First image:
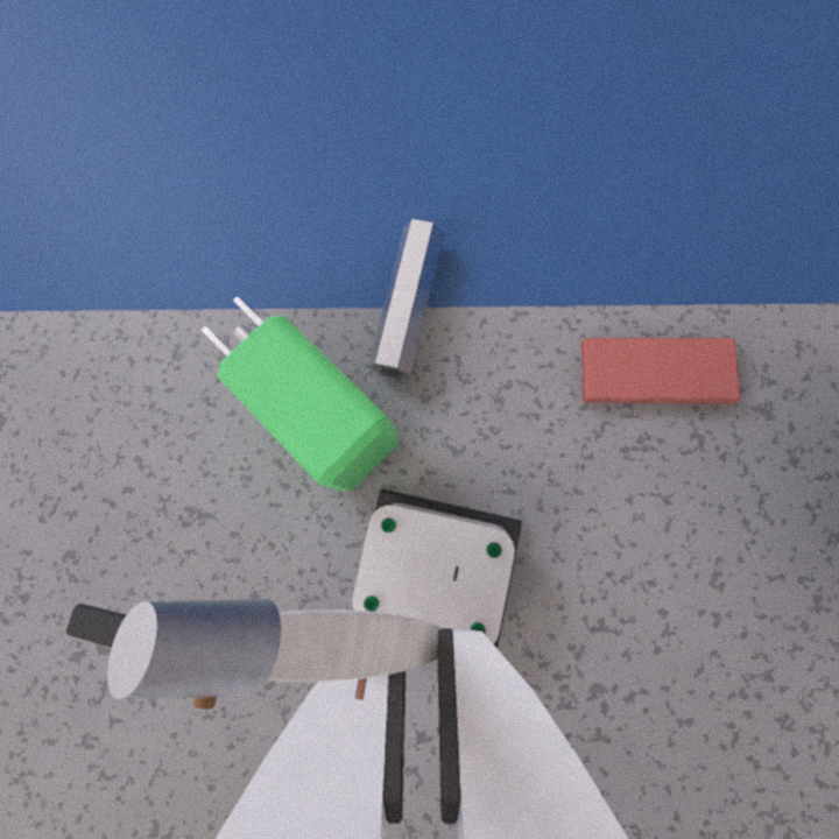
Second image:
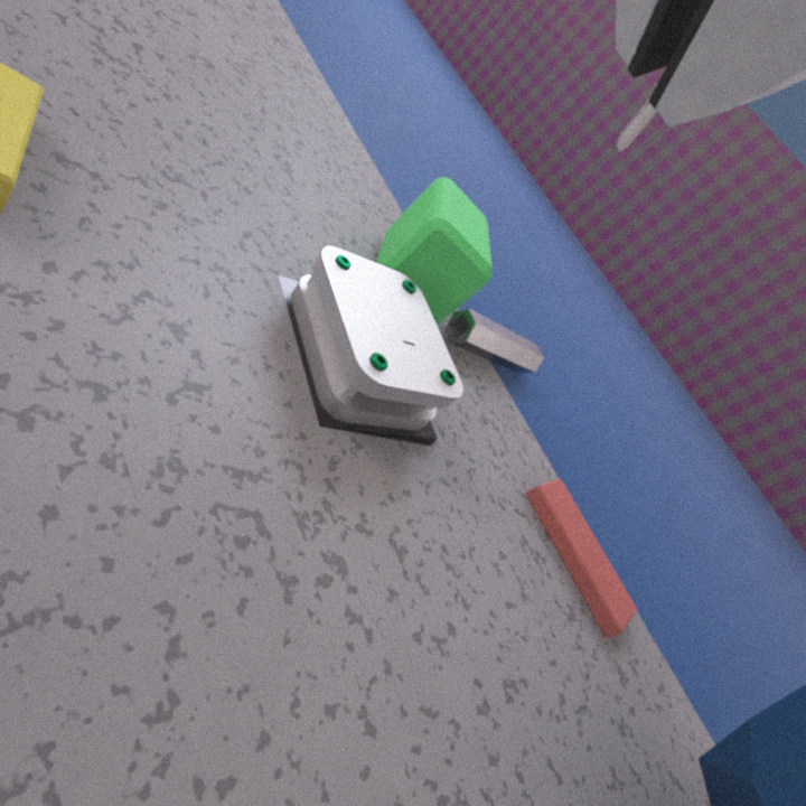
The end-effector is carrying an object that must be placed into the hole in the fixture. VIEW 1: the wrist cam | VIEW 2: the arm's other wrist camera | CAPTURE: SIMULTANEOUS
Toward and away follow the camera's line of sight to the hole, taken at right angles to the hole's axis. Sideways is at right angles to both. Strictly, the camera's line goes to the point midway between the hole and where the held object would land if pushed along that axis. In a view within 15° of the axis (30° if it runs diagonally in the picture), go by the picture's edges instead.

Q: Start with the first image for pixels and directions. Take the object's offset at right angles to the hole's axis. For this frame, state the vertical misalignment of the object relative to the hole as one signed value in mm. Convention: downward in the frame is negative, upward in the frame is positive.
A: -1.7 mm
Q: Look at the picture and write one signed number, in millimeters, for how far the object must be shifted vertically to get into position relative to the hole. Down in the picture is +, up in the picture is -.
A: -1.7 mm
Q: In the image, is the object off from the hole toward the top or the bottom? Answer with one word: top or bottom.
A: bottom
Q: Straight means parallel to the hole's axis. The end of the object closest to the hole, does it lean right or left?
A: It leans right.
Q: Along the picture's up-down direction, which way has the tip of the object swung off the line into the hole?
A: Downward
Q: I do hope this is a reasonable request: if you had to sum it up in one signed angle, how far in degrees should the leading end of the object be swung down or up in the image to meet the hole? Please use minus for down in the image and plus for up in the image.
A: +14°
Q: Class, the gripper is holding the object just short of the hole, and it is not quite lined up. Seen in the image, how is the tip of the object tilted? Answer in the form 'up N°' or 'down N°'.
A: down 14°
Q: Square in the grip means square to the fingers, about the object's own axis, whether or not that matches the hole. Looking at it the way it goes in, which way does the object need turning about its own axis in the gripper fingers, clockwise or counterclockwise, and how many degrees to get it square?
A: 10° counterclockwise
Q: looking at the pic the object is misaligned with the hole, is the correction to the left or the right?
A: to the left
